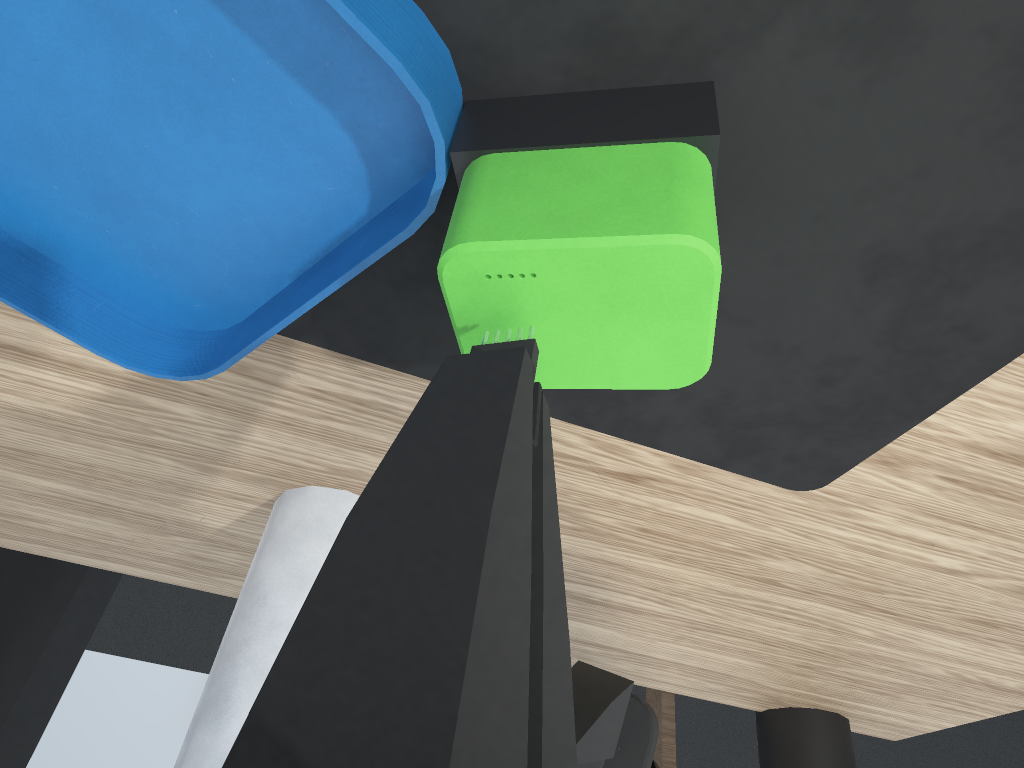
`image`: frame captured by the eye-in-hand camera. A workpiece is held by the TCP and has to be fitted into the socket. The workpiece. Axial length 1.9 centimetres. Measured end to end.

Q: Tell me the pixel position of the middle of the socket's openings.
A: (510, 276)

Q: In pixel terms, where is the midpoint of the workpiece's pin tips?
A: (509, 330)

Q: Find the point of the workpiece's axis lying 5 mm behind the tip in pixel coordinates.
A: (506, 344)

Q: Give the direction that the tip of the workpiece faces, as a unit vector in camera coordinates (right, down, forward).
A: [0.13, -0.68, 0.72]

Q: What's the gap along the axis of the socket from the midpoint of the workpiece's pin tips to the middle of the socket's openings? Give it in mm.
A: 12.1 mm

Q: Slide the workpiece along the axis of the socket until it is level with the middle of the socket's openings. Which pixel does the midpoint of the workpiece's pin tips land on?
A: (516, 291)

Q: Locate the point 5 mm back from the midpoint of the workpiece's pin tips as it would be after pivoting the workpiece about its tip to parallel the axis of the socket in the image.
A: (506, 347)

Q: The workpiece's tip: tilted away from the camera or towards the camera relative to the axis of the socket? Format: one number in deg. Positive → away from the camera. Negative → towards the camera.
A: 8

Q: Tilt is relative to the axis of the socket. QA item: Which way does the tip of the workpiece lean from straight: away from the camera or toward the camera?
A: The tip leans 8° away from the camera.

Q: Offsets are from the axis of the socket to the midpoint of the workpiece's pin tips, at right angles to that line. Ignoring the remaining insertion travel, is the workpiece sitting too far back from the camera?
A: Yes.

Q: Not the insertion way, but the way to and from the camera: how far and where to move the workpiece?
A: 4.0 mm closer to the camera

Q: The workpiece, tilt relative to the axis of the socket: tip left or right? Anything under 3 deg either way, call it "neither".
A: neither

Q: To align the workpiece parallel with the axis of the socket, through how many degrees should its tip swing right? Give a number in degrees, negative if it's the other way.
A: -2

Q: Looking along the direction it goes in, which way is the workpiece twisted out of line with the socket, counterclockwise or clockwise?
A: It's twisted 7° counterclockwise out of line.
